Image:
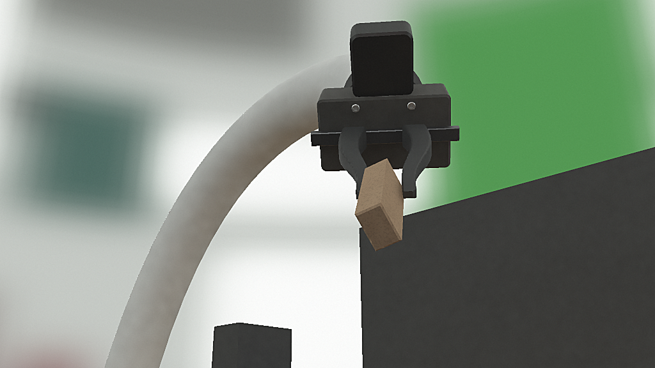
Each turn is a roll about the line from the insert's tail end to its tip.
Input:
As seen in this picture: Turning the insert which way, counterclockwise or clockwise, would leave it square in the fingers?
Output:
clockwise

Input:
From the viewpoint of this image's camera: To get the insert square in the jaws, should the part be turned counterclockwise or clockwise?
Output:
clockwise

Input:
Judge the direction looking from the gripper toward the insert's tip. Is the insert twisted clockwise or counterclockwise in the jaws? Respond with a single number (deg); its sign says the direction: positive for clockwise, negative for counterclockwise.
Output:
25

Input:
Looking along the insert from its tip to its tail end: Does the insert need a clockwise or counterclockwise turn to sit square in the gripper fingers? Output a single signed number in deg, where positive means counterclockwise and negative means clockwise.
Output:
-25

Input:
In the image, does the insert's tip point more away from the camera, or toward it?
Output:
toward
